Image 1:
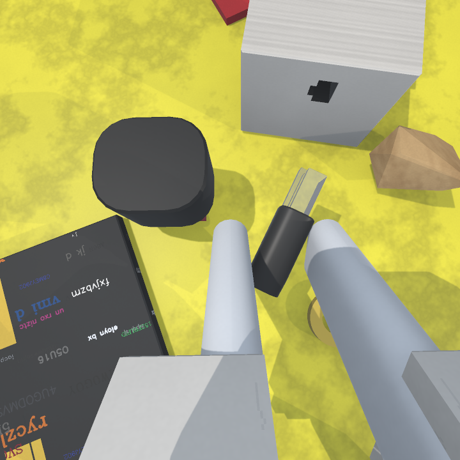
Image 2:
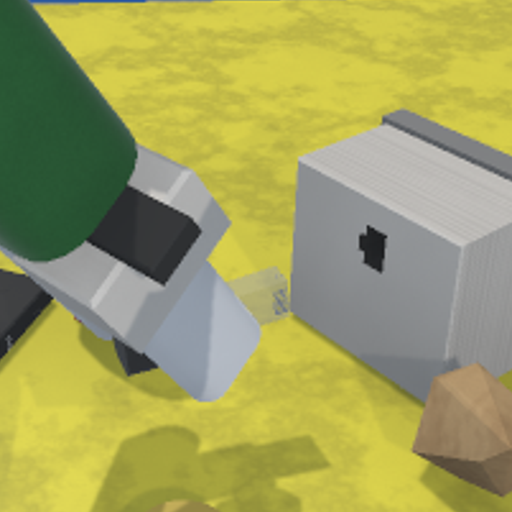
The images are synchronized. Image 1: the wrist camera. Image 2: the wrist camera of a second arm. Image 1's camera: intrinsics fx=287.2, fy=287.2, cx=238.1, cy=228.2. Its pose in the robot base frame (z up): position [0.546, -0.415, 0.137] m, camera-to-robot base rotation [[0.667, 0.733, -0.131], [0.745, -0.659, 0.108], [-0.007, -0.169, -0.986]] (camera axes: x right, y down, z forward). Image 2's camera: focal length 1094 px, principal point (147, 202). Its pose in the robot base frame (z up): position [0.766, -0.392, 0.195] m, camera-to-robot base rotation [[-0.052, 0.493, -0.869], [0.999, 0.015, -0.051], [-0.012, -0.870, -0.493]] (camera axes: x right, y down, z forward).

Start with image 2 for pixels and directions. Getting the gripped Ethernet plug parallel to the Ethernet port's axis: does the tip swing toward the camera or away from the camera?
away
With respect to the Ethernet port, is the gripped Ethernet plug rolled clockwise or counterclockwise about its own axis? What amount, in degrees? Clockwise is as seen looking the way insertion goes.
clockwise, 2°
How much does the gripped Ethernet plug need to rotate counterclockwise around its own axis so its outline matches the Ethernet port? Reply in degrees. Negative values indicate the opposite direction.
2
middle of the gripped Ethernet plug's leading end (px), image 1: (314, 175)
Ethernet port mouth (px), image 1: (323, 92)
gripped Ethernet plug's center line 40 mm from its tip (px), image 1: (265, 277)
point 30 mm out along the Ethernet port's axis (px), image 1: (315, 167)
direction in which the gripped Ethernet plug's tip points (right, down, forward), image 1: [0.43, -0.90, 0.02]
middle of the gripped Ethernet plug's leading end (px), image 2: (283, 291)
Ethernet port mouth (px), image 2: (374, 249)
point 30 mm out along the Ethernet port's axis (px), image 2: (291, 287)
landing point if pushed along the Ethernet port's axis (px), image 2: (374, 249)
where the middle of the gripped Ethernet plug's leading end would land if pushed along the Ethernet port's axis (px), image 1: (324, 92)
